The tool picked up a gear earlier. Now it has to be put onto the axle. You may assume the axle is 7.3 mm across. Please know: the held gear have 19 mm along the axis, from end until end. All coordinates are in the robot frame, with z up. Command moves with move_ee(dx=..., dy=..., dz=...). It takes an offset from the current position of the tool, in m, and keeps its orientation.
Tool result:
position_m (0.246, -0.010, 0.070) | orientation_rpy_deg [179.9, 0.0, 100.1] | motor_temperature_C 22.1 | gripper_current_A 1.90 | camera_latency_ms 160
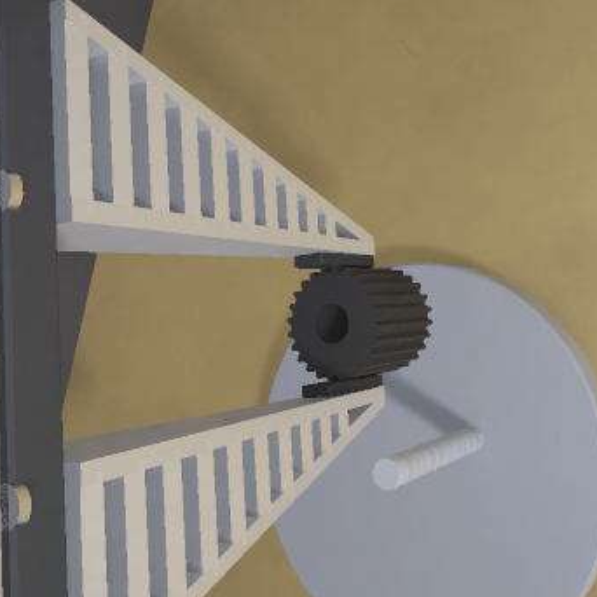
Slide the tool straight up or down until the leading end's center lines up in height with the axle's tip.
move_ee(dx=0.000, dy=0.000, dz=-0.008)
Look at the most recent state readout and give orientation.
[179.9, 0.0, 100.1]
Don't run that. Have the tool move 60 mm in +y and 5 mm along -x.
move_ee(dx=-0.005, dy=0.060, dz=0.000)
